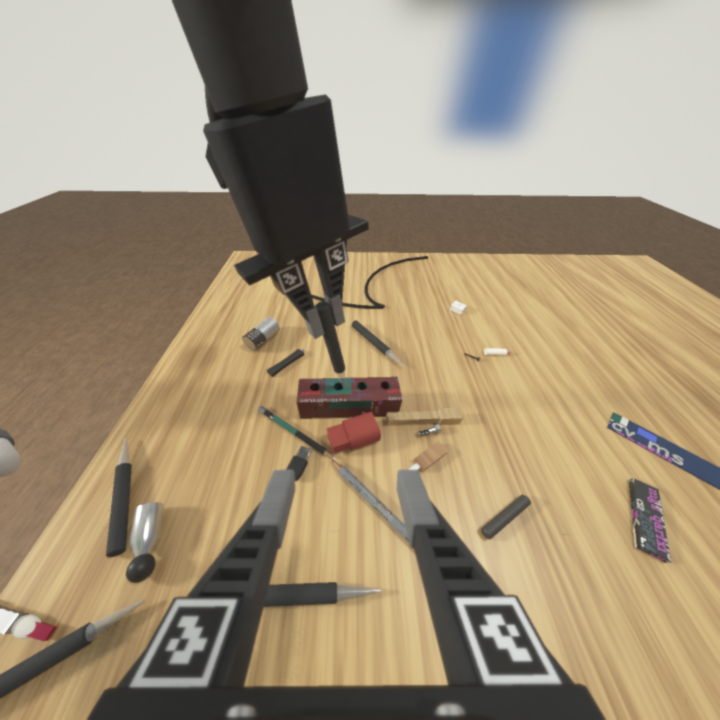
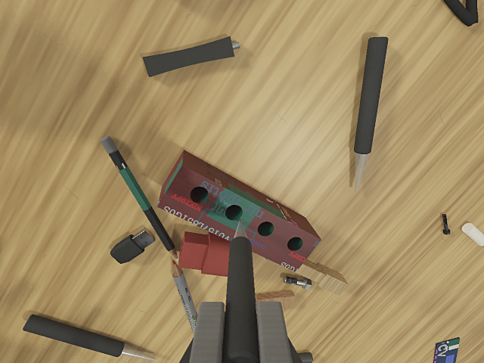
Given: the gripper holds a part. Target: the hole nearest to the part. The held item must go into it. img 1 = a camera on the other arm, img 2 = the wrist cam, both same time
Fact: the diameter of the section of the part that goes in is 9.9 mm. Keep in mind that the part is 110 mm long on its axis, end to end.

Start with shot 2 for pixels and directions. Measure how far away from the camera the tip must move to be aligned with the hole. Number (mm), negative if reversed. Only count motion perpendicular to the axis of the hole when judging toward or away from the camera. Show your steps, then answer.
Shot 2: tip at (240,221), hole at (234,212)
Shot 1: tip at (345,388), hole at (338,386)
Let g be the gap along the axis, d the offset away from shot 2's camera, and s the offset to the right in shot 2
s ≈ 2.6 mm
In shot 2 it looks 6.6 mm out along the axis: 0.48 g + 0.88 d - 0.01 s = 6.6
In shot 1 it looks -2.4 mm out along the axis: 0.61 g - 0.55 d + 0.57 s = -2.4
Solving: g = 0.3 mm, d = 7.4 mm
=> -7.4
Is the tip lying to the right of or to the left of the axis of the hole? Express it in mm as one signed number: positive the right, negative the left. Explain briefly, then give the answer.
Tip at (240,221), hole at (234,212)
Gap along the axis ≈ 0.3 mm
Pushed straight in, it lands at (240,221)
Its miss has a component of 4.0 px to the right
Scale that way ≈ 1.52 px/mm
Offset = 4.0 / 1.52 = 2.6 mm
=> 2.6
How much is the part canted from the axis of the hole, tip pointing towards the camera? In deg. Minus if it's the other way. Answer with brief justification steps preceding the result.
If it were straight, the part would be seen about 30° from end-on
It's seen about 24° from end-on
Its tail end leans 30 - 24 = 6° nearer to the camera, so its tip points further from the camera
=> -6
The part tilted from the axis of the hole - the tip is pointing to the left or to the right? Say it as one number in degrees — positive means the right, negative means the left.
7
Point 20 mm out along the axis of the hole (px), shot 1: (338,374)
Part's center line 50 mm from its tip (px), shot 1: (336,357)
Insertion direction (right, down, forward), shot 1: [-0.01, 0.67, 0.74]
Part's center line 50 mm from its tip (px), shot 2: (240,262)
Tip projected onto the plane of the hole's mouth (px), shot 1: (345,388)
